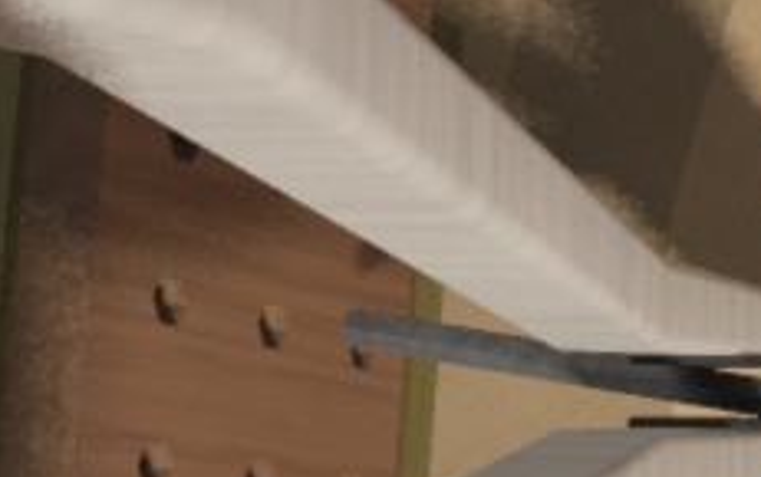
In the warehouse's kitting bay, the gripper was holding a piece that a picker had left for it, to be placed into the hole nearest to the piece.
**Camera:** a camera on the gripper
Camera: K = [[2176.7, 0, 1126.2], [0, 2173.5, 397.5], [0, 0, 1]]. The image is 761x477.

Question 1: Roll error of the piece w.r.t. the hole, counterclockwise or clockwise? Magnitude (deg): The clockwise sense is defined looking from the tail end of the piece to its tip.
Unclear from this view: probably between 17° clockwise and 14° counterclockwise. A closer look or another angle would help.

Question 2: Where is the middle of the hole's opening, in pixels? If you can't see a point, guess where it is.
(273, 326)

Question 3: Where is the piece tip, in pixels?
(351, 327)

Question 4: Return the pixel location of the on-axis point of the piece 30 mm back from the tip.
(668, 381)

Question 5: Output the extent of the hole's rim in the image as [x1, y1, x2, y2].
[258, 302, 287, 349]

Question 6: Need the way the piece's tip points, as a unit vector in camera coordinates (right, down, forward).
[-0.96, -0.16, 0.22]

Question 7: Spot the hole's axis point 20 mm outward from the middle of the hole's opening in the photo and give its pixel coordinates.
(483, 328)

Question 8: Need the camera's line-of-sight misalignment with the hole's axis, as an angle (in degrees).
56°

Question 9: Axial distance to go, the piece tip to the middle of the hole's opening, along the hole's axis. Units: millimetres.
7 mm

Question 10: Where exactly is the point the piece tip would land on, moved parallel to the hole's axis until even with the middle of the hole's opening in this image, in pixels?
(274, 326)

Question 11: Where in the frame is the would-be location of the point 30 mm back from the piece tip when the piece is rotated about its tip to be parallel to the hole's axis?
(674, 331)
